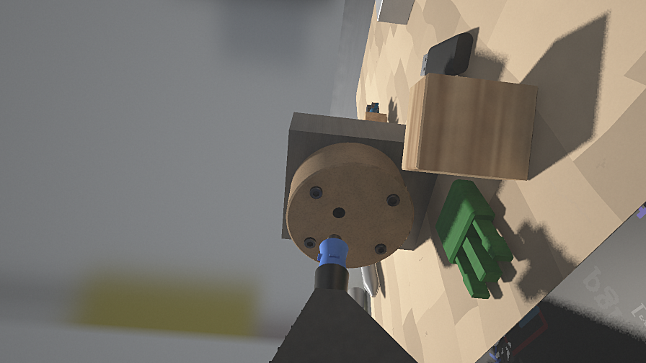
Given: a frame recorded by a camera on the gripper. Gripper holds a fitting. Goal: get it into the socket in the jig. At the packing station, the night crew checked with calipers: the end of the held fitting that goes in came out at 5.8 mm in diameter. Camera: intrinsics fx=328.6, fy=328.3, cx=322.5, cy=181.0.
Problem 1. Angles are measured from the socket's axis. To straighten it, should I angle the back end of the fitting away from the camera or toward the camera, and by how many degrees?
Toward the camera, 7 degrees

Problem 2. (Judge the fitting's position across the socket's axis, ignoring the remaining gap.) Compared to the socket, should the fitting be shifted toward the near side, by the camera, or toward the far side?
Toward the far side, 3.0 mm.

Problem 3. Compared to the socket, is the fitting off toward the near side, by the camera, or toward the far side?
Toward the near side, 3.0 mm.

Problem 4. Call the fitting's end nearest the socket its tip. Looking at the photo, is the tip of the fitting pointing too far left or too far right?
It's pointing too far right.

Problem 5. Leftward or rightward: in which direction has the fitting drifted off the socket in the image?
Leftward
